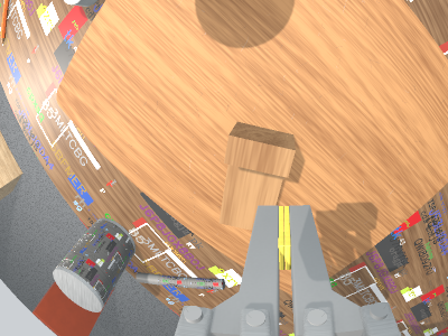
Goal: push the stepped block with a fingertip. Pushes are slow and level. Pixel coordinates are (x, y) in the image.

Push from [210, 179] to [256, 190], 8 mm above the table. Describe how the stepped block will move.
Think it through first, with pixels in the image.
In the image, it goes mostly right.
The center of mass is at [255, 170].
The push's line passes below the center of mass.
Pushing right, below the center of mass, turns it counterclockwise.
Answer: It slides, and turns counterclockwise by about 40° (seen from above).
